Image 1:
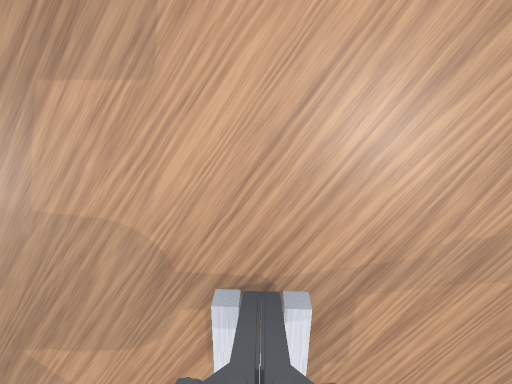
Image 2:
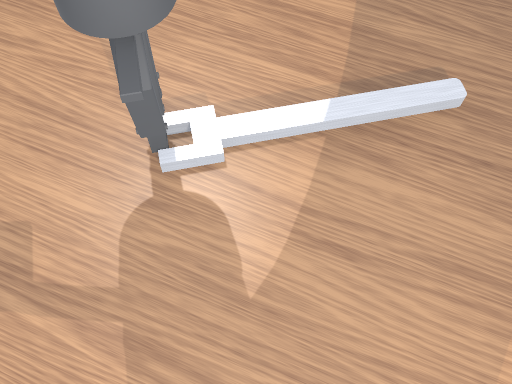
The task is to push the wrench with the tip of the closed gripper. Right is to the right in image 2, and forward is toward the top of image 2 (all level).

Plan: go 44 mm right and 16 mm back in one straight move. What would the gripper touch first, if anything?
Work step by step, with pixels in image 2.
Path of the gripper's tip: (159, 142) to (217, 161)
Height above the table: 7 mm to 7 mm
After 3 mm, a finger hits the wrench at (171, 148).
Answer: The wrench
